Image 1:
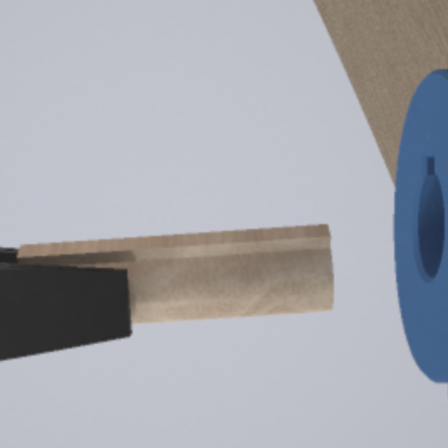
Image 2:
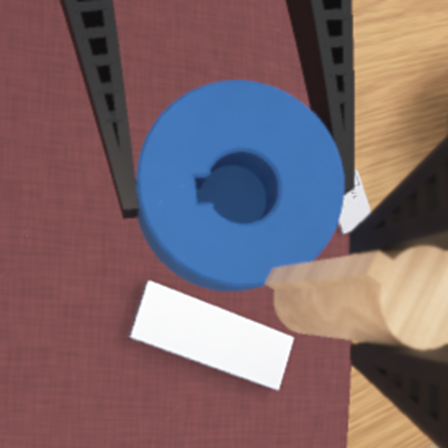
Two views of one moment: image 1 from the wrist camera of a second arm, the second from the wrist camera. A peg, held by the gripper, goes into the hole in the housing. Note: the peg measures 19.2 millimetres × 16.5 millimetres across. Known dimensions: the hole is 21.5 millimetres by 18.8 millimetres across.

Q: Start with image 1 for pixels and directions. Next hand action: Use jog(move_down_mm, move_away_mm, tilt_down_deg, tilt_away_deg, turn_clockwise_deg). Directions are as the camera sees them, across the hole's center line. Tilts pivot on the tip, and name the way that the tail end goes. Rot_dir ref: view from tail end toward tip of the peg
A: jog(-9.0, -30.4, -4, -2, -34)
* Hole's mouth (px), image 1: (427, 224)
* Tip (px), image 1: (328, 271)
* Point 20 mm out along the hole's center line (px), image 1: (316, 224)
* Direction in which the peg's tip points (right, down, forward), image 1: [0.99, -0.07, -0.09]
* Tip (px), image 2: (306, 298)
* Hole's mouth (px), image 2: (242, 186)
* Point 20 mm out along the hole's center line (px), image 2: (256, 171)
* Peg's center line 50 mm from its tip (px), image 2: (391, 298)
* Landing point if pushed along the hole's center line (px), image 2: (294, 300)
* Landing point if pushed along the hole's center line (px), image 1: (387, 271)
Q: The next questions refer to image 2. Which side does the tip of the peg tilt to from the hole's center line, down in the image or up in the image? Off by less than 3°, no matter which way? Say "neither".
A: neither
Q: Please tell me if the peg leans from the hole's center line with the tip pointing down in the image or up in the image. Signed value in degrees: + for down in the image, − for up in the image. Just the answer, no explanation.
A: -2
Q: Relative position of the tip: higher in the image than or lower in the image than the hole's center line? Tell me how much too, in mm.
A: Lower, 28.9 mm
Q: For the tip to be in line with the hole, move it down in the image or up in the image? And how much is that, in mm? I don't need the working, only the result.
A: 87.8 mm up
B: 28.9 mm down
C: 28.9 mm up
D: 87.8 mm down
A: C
